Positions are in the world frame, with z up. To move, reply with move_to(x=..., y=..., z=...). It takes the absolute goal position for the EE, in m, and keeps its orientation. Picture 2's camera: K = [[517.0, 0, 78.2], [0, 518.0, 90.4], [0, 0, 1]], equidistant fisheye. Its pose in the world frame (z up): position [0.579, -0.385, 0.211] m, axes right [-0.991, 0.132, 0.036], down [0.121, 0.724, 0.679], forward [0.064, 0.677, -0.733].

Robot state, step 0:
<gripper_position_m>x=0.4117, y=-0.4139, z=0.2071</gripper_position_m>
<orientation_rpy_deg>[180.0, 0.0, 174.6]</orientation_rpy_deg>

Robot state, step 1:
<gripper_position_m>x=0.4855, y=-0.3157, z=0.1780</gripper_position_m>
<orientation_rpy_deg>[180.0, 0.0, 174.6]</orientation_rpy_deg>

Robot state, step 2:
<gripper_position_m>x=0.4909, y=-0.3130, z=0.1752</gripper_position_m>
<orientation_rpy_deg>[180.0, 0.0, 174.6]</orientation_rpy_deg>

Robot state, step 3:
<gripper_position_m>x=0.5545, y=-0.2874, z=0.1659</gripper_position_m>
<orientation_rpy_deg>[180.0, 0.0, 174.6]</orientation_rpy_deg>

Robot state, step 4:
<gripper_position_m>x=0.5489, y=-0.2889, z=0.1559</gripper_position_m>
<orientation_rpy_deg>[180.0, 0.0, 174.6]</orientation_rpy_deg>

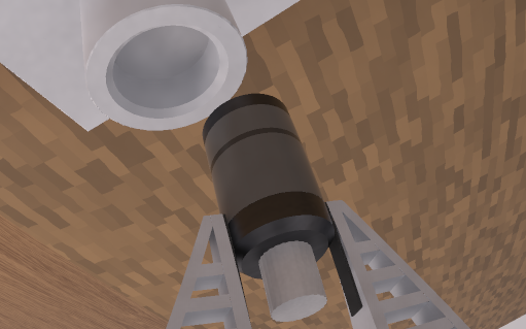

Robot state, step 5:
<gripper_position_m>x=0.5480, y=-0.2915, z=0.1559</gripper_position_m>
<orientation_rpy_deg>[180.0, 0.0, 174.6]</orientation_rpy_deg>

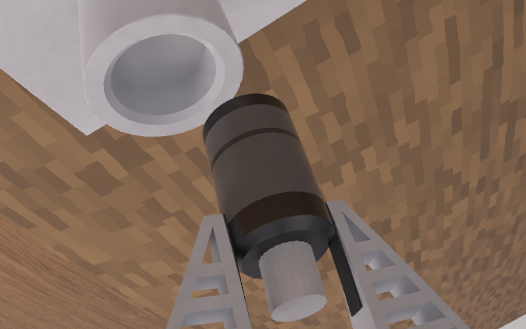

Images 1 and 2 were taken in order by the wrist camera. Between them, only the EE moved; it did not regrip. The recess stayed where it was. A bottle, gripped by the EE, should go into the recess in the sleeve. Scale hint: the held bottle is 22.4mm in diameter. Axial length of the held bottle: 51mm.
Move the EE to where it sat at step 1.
move_to(x=0.4855, y=-0.3157, z=0.1780)
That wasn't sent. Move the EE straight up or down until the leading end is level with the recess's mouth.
move_to(x=0.5480, y=-0.2915, z=0.1375)
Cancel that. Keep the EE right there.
move_to(x=0.5480, y=-0.2915, z=0.1559)
